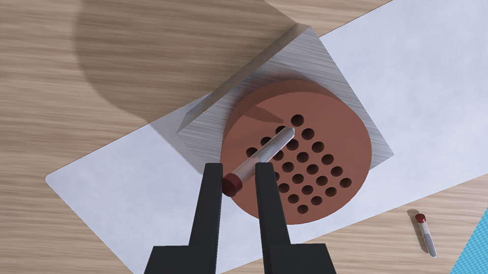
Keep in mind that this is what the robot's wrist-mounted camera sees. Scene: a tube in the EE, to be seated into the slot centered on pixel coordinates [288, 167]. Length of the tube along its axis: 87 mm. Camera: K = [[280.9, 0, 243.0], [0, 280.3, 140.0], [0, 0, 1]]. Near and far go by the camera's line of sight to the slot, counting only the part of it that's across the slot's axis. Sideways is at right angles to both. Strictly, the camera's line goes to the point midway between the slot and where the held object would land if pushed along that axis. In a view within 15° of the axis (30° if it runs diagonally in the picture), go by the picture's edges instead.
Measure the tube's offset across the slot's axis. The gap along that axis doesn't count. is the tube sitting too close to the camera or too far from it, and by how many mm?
too close to the camera, 34 mm
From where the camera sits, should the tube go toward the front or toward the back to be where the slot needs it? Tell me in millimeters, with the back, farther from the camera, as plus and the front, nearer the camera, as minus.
+34 mm
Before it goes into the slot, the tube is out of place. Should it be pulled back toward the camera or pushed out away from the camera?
Pushed out
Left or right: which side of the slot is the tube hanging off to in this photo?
right
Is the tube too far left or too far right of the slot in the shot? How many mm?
Right, 15 mm
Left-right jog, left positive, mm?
15 mm
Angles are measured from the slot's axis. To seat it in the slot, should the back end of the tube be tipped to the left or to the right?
right
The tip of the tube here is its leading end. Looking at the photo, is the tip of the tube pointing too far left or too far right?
It's pointing too far right.
